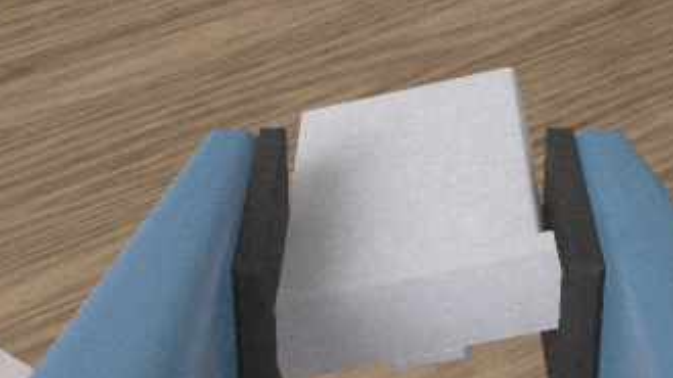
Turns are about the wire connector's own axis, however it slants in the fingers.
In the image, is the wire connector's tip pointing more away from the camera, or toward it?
Away

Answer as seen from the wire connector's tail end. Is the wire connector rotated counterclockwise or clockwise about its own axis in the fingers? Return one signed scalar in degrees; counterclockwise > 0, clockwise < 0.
14

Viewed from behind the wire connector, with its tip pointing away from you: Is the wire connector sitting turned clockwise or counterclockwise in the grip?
Counterclockwise

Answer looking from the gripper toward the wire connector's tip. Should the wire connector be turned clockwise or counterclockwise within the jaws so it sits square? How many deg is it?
Clockwise, 14°

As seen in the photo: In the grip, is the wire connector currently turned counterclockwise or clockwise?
Counterclockwise
